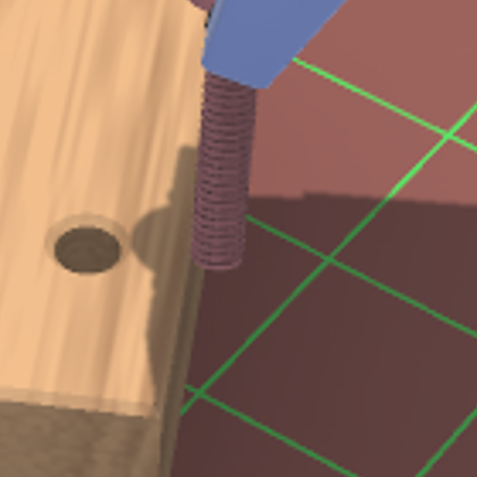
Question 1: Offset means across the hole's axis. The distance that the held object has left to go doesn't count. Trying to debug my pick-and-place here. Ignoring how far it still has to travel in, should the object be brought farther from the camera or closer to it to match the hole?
Farther
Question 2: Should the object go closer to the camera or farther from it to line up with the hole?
Farther
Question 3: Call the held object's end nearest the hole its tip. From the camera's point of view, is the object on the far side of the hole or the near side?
The near side
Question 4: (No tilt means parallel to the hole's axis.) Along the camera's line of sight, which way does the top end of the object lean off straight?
Away from the camera
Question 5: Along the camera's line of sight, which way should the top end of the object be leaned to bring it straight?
Toward the camera
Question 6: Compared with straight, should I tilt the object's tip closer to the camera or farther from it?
Farther from the camera.
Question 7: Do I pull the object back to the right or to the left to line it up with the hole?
left
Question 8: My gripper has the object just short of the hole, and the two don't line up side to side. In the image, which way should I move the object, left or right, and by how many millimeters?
Left, 14.1 mm
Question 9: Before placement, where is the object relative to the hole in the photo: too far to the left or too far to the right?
It's too far to the right.
